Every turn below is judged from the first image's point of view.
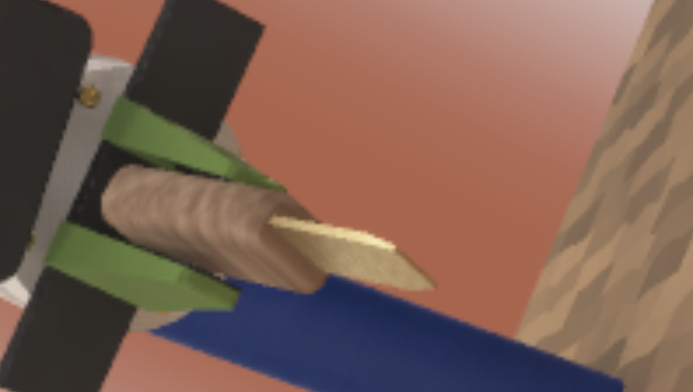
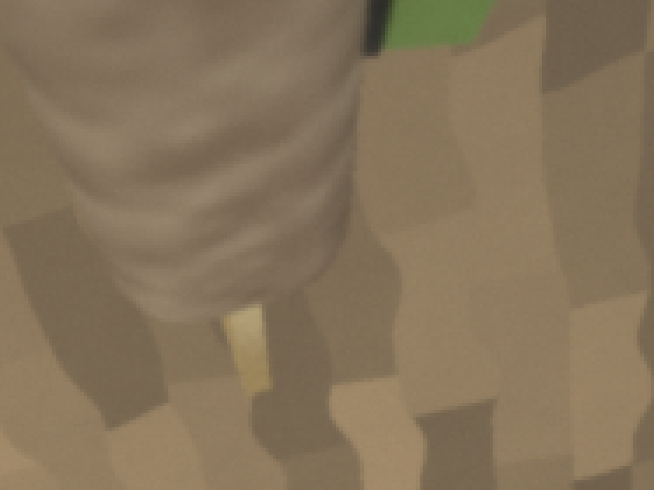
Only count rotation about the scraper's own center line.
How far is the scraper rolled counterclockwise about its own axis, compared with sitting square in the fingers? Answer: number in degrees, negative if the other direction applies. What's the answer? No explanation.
-12.3
